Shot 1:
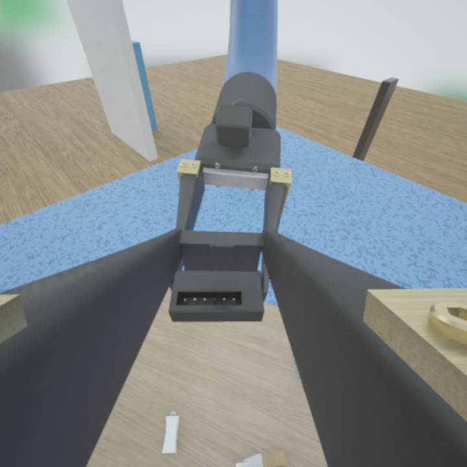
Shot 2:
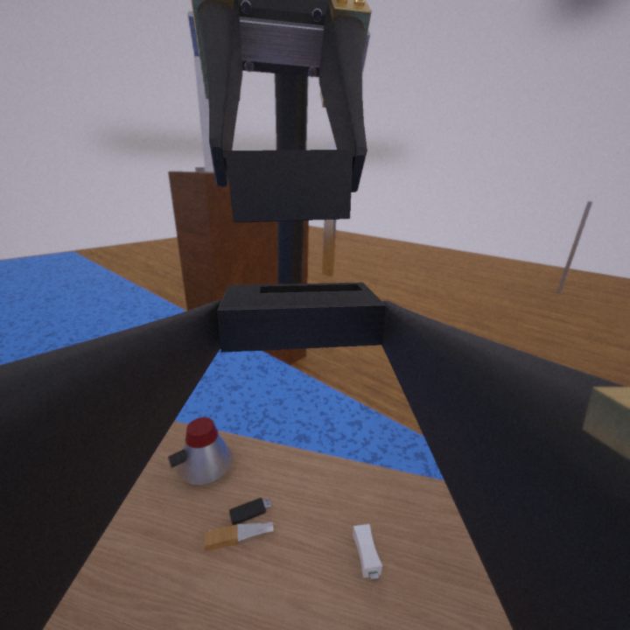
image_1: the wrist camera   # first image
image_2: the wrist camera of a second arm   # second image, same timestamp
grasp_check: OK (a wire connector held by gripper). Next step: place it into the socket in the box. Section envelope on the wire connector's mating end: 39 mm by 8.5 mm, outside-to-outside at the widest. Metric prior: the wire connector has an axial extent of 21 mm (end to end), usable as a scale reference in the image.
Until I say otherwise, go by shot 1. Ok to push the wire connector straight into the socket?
Not yet. Tilt the wire connector's tail end 2 degrees left and 5 degrees closer to the camera, pivoting on its leading end. Shift the wire connector 8.0 mm left and 5.5 mm closer to the camera. Then guide it straight in.

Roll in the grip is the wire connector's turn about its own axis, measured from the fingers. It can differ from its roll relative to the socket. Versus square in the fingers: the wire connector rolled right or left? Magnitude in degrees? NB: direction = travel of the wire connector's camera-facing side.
0 degrees
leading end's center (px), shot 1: [221, 265]
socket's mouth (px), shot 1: [209, 298]
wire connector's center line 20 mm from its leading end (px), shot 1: [222, 239]
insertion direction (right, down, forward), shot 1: [-0.02, 0.66, 0.75]
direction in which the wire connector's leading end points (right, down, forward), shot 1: [-0.06, 0.72, 0.69]
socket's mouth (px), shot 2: [311, 288]
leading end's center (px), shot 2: [292, 218]
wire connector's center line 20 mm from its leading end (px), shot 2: [289, 154]
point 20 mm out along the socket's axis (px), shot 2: [311, 236]
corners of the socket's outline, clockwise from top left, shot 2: [260, 286], [357, 284], [363, 290], [259, 293]
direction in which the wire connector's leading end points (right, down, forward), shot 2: [0.01, 0.90, 0.44]
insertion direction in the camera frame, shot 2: [-0.01, 0.94, 0.35]
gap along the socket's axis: 26.9 mm
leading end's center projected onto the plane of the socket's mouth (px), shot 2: [293, 293]
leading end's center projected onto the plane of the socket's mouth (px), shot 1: [221, 289]

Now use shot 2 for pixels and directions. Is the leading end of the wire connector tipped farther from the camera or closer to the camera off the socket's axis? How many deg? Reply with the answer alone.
farther, 5 degrees

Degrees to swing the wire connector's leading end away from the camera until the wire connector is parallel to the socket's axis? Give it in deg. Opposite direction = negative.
-5
